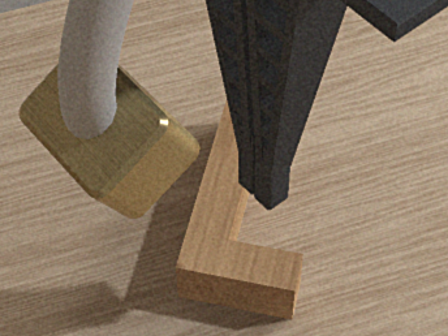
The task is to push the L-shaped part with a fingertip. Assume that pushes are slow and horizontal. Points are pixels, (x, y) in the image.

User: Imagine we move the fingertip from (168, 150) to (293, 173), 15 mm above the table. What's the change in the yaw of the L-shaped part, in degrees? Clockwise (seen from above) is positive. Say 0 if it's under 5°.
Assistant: 45
